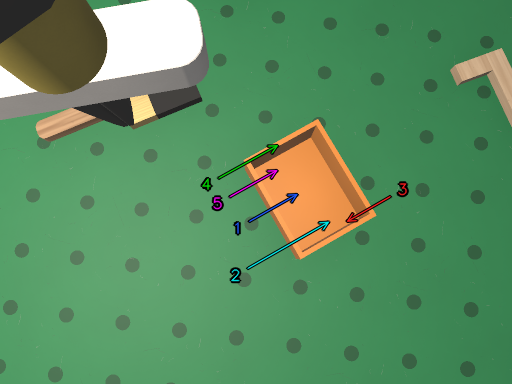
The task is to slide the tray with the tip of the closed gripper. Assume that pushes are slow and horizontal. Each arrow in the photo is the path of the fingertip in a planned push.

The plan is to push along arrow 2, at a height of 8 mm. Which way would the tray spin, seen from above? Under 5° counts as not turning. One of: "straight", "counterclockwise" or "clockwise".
counterclockwise

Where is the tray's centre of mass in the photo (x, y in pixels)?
(306, 192)
